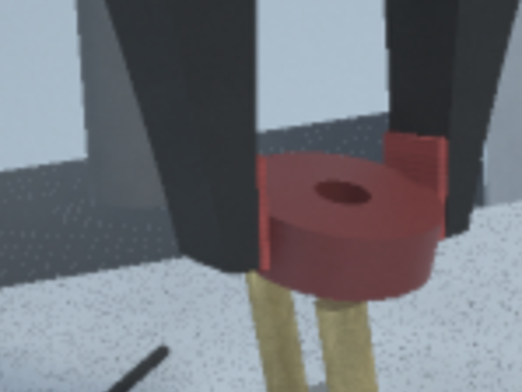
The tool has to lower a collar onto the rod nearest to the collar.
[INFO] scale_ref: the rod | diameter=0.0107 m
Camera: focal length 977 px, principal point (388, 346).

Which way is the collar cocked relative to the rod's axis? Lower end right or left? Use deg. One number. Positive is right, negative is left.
-15.8
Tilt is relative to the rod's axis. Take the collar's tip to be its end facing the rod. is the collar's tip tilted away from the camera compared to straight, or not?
yes
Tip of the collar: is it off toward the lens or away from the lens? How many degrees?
Away from the lens, 6.7°
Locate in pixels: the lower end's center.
(332, 252)
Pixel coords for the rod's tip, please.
(340, 299)
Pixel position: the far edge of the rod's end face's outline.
(338, 289)
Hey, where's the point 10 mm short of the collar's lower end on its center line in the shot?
(340, 205)
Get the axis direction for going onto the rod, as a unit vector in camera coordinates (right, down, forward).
[0.11, 0.89, 0.44]
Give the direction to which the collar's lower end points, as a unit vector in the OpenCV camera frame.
[-0.18, 0.84, 0.51]
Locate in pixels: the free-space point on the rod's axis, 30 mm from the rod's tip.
(319, 155)
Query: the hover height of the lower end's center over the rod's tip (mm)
10 mm
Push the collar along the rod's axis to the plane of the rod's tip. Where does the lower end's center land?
(339, 299)
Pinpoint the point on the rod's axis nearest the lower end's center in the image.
(333, 252)
